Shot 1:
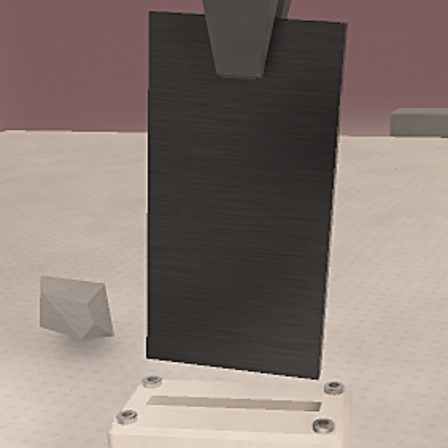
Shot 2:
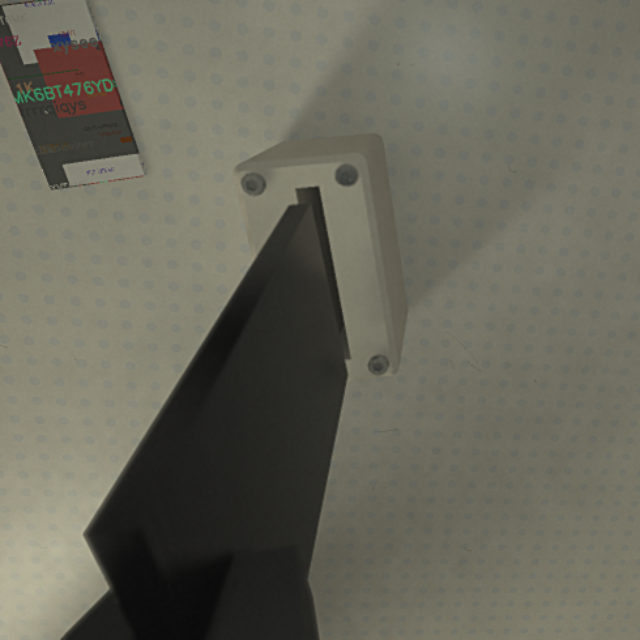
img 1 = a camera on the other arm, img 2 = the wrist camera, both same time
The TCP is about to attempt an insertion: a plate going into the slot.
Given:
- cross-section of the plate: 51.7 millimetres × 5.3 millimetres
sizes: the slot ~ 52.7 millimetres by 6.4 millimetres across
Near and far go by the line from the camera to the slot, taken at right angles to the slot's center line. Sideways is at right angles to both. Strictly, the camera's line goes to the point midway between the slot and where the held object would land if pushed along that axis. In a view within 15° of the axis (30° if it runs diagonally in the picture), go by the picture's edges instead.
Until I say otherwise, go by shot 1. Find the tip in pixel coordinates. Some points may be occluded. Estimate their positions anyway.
[233, 366]

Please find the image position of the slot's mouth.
[233, 403]

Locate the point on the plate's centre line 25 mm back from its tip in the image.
[236, 285]

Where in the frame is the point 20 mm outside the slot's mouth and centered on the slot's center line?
[228, 341]

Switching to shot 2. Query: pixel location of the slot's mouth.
[324, 278]

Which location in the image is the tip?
[320, 295]

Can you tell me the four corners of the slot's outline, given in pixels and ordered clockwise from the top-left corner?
[295, 188], [319, 186], [351, 359], [329, 361]

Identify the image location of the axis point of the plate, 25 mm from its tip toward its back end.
[303, 346]

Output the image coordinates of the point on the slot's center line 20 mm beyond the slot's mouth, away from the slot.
[309, 306]

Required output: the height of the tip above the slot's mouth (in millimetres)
12

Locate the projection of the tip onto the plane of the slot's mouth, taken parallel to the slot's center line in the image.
[328, 279]

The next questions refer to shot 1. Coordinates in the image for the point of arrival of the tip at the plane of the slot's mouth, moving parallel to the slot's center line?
[235, 401]

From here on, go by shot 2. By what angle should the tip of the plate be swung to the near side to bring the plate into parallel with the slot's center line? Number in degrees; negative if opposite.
-4

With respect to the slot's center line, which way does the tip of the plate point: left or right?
Left

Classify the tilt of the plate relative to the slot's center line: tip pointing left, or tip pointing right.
Left

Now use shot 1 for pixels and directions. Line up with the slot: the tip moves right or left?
Left

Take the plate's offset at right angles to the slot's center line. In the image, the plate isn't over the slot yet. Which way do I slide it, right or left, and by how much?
Left, 1 mm

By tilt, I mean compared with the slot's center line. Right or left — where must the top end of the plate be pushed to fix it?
It must be pushed to the left.

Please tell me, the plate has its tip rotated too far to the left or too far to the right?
Too far to the left.
